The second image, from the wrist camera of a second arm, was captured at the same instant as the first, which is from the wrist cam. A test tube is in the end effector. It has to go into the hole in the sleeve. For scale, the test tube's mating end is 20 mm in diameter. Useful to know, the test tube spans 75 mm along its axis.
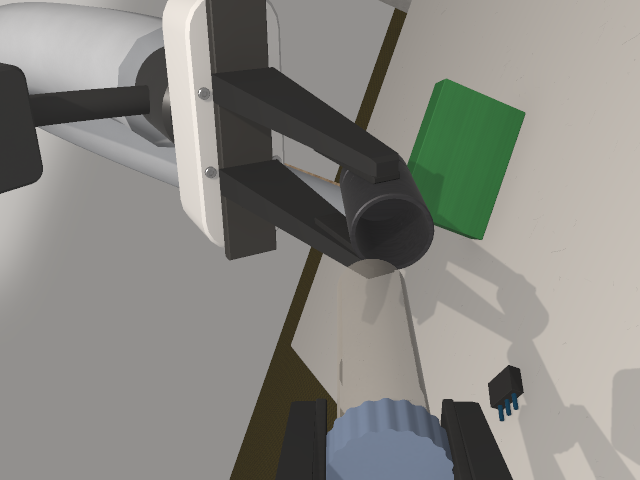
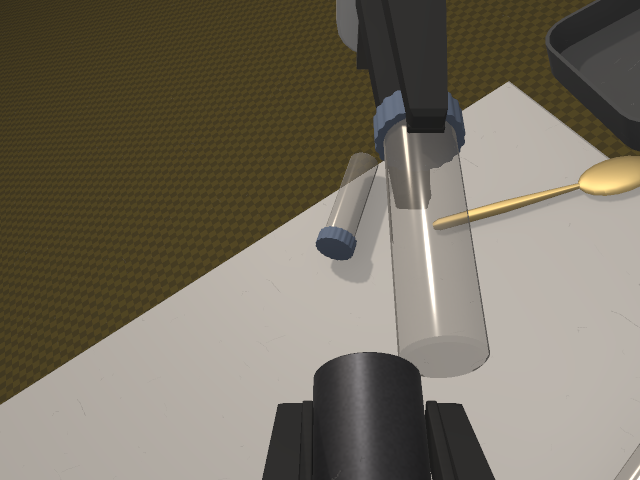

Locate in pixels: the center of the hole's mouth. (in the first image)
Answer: (392, 233)
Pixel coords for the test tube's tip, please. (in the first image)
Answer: (371, 287)
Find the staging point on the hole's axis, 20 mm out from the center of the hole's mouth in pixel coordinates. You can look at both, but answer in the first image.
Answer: (403, 265)
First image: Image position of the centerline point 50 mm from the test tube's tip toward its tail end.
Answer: (381, 397)
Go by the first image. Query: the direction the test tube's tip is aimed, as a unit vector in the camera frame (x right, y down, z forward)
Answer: [0.02, -0.42, 0.91]
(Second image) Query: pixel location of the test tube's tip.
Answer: (444, 360)
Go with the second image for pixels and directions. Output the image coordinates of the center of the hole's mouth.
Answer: (366, 378)
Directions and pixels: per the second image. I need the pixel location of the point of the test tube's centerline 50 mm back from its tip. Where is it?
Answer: (424, 186)
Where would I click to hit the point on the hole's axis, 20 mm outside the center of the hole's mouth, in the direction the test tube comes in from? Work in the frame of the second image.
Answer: (363, 303)
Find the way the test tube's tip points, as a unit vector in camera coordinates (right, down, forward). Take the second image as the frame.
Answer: [0.00, 0.81, -0.59]
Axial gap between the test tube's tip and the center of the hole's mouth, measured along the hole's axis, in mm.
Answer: 1 mm
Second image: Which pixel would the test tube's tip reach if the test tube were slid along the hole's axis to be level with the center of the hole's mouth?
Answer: (444, 365)
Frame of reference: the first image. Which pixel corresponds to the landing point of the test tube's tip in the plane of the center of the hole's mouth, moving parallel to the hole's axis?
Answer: (370, 286)
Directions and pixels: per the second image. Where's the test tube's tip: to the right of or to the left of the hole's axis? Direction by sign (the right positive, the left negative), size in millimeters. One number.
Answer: 17
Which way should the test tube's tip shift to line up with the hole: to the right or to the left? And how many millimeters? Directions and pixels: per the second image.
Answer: Left, 17 mm
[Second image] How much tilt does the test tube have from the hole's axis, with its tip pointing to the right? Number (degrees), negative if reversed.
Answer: -1
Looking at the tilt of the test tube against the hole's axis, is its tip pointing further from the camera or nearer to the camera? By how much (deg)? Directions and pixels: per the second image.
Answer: Further, 4°
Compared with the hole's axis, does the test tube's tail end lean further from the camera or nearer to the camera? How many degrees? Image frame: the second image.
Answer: Nearer, 4°
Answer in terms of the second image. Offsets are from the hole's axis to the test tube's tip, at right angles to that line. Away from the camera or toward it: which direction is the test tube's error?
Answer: Toward the camera.
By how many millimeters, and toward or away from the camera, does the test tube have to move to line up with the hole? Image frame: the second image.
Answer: 3 mm away from the camera.
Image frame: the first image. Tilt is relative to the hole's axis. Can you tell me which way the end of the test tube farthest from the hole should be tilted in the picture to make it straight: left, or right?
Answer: Right
